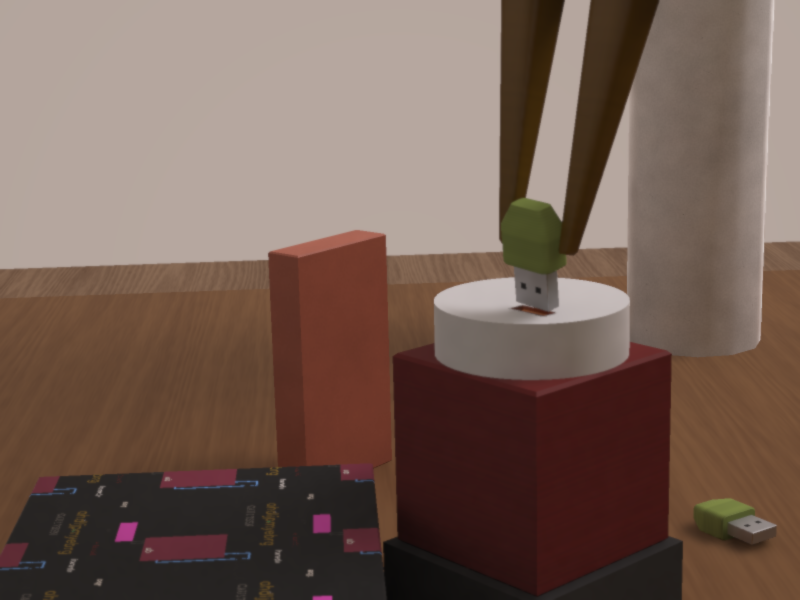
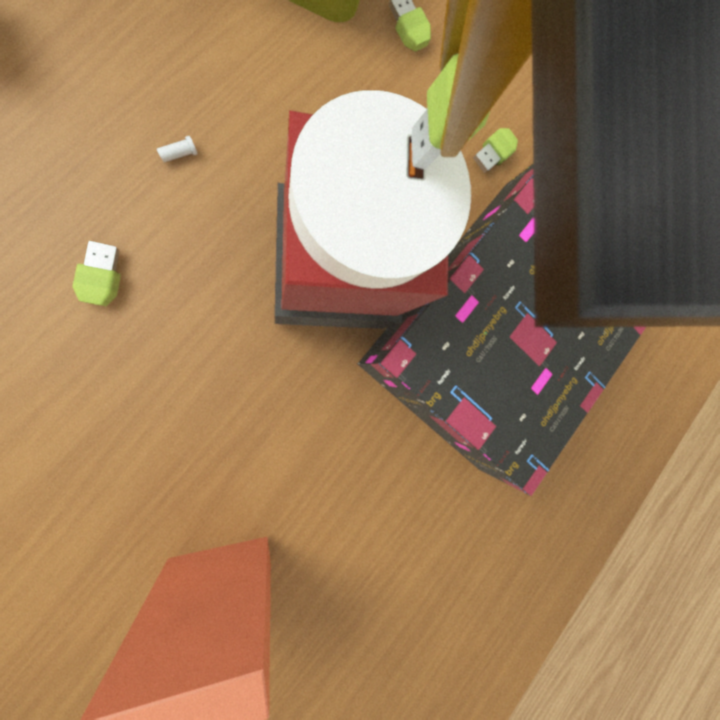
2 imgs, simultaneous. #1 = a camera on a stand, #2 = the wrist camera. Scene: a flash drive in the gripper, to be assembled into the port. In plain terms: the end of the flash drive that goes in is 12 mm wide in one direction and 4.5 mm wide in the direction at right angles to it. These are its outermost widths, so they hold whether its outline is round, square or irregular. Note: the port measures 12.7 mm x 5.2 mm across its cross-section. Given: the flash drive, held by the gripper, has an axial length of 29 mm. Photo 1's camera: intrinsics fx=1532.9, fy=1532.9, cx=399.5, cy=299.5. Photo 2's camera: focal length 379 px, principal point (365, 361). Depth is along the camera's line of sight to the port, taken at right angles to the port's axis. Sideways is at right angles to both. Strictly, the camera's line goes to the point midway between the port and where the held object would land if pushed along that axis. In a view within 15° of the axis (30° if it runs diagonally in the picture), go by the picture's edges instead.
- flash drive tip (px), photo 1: (537, 304)
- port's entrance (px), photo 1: (532, 310)
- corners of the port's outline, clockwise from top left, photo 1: (509, 308), (522, 305), (556, 312), (543, 316)
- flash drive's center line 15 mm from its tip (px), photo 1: (534, 253)
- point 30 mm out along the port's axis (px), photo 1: (532, 202)
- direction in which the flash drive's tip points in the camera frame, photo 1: [0.10, 0.91, 0.41]
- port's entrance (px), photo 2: (416, 157)
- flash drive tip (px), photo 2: (418, 148)
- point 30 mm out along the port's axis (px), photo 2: (465, 86)
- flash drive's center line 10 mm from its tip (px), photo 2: (437, 127)
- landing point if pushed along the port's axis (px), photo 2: (415, 152)
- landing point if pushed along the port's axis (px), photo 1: (537, 311)
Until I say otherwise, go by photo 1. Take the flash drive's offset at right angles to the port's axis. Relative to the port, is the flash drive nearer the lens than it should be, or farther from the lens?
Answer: Nearer
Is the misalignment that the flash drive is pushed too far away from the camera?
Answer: No
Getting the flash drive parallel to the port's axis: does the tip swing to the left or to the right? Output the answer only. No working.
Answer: left
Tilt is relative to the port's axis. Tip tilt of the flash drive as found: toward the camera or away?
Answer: As found, the tip is tilted 10.4° away from the camera.
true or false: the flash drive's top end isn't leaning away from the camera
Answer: true
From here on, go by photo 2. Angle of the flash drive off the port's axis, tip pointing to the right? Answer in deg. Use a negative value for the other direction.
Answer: -5.8
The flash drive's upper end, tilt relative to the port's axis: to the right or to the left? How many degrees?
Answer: 5.8° right
